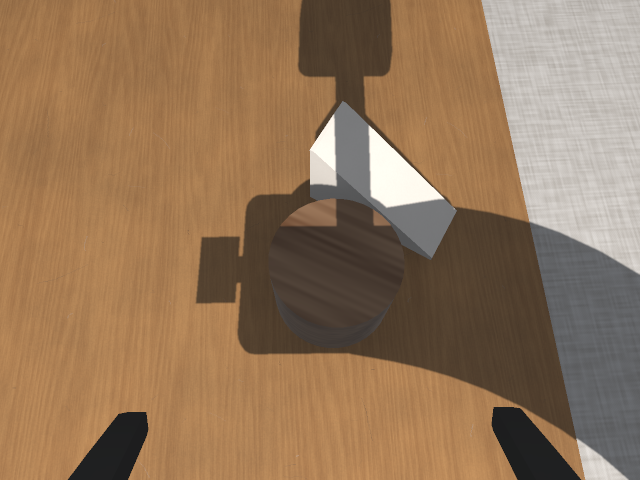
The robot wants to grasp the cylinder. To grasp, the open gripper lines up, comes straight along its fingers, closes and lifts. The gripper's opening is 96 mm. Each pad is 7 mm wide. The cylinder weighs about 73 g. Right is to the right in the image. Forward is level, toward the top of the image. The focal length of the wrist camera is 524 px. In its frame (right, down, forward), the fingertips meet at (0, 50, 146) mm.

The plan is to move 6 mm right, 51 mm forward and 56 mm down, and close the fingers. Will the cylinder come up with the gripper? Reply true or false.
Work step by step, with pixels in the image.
Open fingertips: (215, 295) and (447, 293)
Their height above the table: 46 mm
Way in: clear.
The fingers overlap it by 4 mm from their tips.
They meet a corner or a slope.
That's too steep for friction to hold.
Answer: false

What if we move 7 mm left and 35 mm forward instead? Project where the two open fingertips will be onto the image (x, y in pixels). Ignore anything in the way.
(137, 296) and (454, 293)

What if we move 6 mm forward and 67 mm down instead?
(197, 413) and (437, 410)
